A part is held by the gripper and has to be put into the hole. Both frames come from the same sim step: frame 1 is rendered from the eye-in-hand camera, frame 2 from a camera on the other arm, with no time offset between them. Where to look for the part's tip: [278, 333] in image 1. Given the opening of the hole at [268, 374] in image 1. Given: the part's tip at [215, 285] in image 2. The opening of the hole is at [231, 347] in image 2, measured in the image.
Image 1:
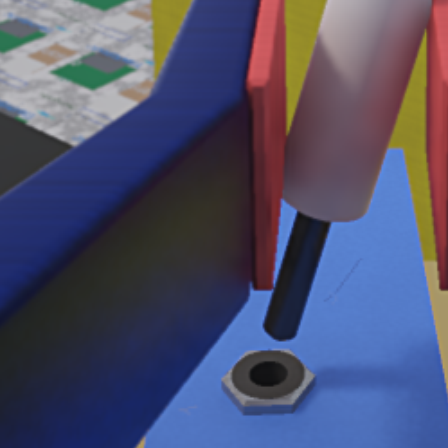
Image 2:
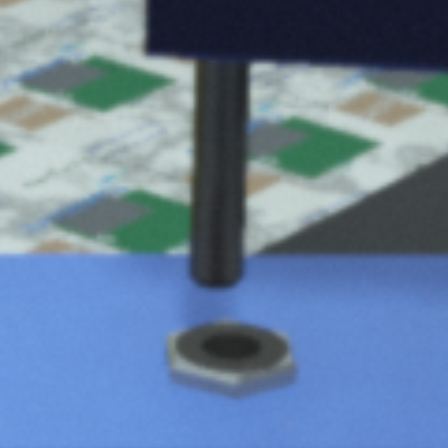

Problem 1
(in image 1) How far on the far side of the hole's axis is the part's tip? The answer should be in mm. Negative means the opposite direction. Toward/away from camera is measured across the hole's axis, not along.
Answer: 1.2

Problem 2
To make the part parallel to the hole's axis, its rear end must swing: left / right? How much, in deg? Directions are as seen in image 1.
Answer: Left, 16°

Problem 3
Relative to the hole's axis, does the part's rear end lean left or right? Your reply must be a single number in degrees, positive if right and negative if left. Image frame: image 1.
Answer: 16
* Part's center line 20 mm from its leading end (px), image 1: [326, 176]
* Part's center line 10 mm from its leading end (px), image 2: [220, 147]
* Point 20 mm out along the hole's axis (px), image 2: [245, 87]
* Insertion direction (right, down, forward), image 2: [-0.06, 0.91, 0.40]
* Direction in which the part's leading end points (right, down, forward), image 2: [-0.04, 0.99, 0.14]
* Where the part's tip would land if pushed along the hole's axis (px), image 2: [212, 339]
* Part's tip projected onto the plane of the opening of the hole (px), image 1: [279, 366]
